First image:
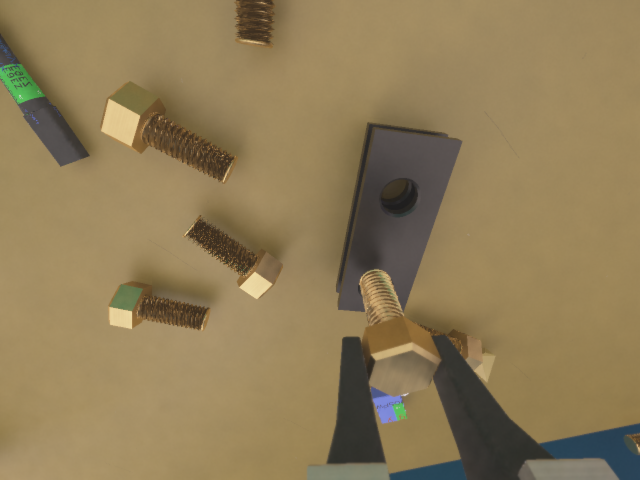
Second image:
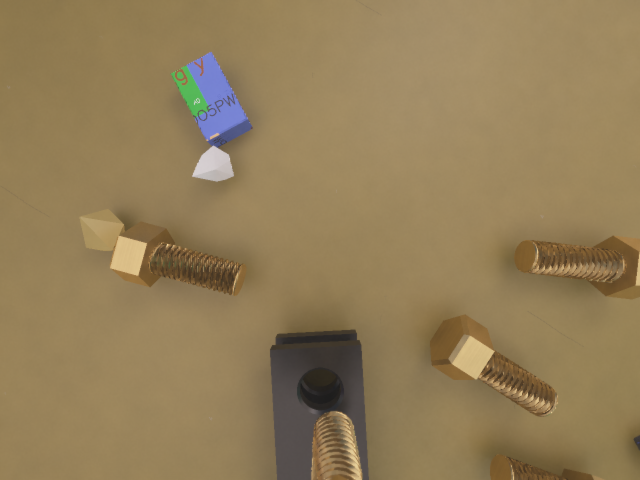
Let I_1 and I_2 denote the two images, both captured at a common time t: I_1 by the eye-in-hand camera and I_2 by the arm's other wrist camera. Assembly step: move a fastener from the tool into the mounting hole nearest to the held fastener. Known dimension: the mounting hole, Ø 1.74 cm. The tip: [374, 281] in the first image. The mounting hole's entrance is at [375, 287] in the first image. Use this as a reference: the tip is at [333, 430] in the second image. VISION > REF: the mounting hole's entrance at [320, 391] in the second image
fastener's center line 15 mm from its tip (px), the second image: [335, 458]
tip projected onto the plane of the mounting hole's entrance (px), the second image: [332, 416]
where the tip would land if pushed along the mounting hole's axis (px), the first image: [371, 270]
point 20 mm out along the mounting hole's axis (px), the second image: [320, 420]

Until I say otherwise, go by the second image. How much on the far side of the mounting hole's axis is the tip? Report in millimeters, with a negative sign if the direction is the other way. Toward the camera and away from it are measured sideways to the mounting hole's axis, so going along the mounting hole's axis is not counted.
10.6
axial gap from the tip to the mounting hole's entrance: 9.1 mm

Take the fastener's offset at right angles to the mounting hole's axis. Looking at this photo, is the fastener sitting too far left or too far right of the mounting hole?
It's sitting too far right.
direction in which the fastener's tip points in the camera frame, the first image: [-0.02, -0.48, 0.88]
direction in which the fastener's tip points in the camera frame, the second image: [0.00, 0.00, 1.00]
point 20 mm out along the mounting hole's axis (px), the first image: [382, 312]

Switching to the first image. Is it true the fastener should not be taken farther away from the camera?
No

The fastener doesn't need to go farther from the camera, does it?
Yes, it does.
